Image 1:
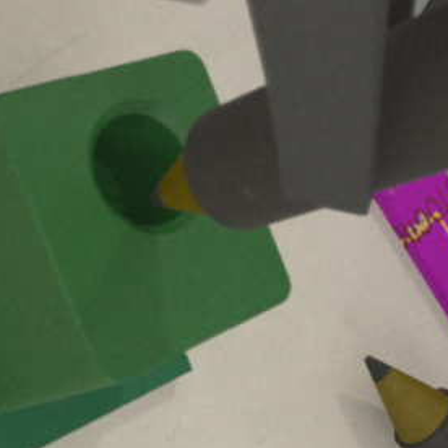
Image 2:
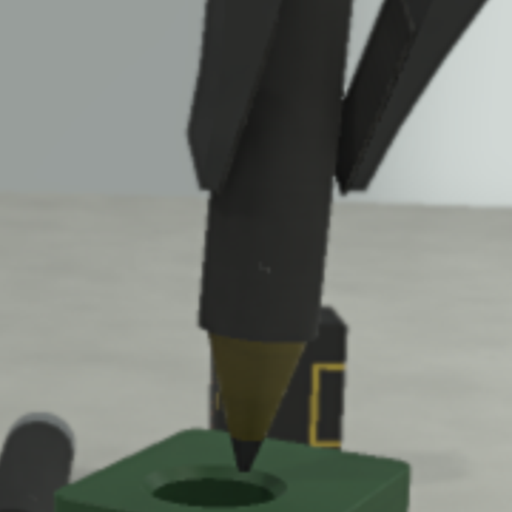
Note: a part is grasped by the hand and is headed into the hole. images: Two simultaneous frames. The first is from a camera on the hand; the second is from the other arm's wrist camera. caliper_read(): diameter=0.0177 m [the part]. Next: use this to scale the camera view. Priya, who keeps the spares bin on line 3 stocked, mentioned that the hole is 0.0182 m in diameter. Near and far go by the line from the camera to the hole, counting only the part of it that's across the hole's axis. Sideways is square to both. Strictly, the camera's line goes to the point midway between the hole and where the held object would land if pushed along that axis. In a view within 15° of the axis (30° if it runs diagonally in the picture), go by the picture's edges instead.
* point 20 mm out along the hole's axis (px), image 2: (218, 352)
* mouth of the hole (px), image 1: (150, 166)
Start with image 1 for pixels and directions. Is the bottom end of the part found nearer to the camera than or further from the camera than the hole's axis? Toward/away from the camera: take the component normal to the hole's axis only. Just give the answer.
nearer
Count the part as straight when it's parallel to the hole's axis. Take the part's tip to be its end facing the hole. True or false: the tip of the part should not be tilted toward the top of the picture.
True
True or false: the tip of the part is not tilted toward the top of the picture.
False
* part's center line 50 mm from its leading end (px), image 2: (276, 135)
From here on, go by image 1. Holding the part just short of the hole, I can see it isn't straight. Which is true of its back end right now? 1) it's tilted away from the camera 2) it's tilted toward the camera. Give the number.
2
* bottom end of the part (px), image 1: (154, 198)
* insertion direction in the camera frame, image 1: [-0.66, 0.23, 0.71]
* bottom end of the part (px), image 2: (243, 471)
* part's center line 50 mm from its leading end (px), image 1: (375, 116)
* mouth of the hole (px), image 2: (214, 485)
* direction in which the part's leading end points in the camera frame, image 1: [-0.65, 0.18, 0.74]
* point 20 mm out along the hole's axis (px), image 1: (227, 128)
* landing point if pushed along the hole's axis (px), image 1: (150, 200)
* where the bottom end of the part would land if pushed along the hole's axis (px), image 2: (243, 479)
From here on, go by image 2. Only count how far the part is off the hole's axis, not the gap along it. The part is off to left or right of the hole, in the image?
Right
